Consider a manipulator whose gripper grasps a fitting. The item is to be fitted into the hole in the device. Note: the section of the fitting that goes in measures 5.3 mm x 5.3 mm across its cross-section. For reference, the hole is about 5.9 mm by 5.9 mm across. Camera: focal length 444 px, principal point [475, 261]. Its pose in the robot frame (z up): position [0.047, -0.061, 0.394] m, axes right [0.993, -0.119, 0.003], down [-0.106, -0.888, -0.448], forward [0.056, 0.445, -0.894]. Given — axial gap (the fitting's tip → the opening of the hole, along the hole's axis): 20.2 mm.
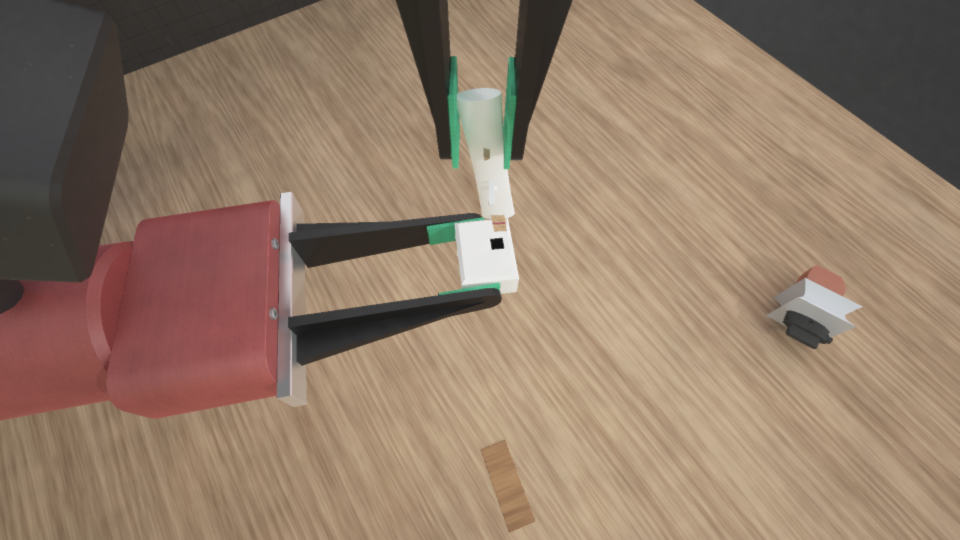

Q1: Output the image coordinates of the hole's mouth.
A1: [497, 243]

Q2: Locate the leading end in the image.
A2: [500, 226]

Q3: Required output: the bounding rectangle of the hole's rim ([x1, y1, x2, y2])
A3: [489, 237, 504, 249]

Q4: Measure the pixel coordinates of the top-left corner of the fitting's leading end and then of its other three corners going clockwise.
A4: [494, 221], [506, 220], [506, 231], [494, 232]

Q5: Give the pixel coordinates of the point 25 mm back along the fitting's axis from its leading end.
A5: [494, 192]

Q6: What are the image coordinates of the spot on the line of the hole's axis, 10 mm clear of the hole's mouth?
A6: [498, 232]

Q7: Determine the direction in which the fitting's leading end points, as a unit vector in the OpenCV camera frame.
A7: [0.14, 0.42, 0.90]

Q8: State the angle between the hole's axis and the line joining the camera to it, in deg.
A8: 31

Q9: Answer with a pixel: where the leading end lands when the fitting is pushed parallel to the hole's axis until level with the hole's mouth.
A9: [498, 250]

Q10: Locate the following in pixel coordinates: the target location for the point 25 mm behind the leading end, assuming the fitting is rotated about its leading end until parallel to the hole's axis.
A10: [503, 189]

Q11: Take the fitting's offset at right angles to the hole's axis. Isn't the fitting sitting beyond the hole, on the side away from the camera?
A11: No

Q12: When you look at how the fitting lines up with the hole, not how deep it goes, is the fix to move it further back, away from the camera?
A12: Yes

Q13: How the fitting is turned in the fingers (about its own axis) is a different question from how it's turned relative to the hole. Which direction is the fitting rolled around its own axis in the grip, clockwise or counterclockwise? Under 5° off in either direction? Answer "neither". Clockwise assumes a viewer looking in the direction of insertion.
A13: neither

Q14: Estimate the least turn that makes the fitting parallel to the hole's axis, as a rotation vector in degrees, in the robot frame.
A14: [-2, 8, 0]

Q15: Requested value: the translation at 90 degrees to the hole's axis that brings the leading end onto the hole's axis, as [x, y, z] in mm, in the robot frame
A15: [0.0, 3.6, -0.1]

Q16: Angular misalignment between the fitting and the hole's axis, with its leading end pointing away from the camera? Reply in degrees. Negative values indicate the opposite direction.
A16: 4

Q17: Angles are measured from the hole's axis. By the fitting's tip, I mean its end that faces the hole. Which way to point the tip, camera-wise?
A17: Toward the camera.

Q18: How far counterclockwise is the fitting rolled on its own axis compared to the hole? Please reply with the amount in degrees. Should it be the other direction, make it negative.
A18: -8

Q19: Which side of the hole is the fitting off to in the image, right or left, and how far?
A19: Right, 0.8 mm

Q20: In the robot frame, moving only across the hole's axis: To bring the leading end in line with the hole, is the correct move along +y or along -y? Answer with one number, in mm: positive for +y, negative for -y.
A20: 3.6

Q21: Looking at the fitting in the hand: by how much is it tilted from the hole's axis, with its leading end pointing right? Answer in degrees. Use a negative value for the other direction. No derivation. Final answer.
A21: 7

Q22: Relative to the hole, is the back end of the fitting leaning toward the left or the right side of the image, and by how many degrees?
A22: Toward the left side, 7 degrees
